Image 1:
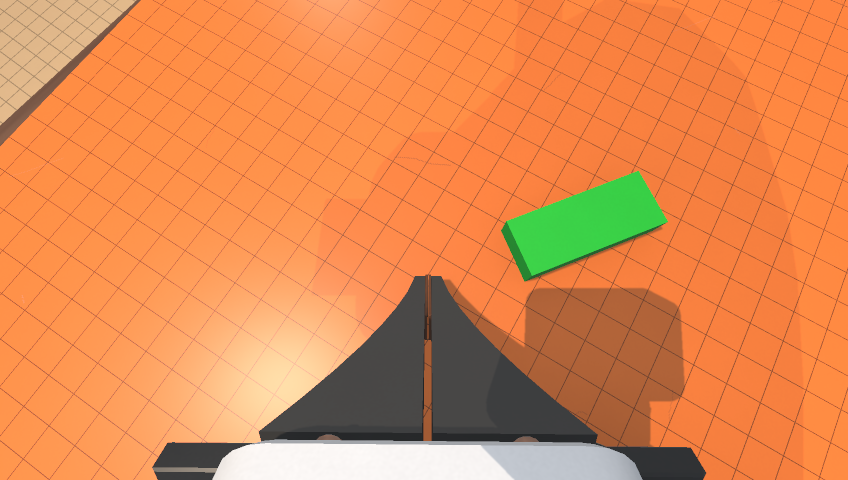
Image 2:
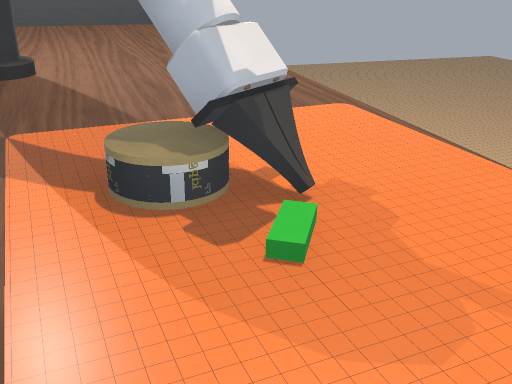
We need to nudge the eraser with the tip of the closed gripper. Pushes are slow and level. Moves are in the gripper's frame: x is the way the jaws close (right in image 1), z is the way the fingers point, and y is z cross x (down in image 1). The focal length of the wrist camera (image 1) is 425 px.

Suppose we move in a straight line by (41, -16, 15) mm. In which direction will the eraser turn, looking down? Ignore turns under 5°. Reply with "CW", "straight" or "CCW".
CW
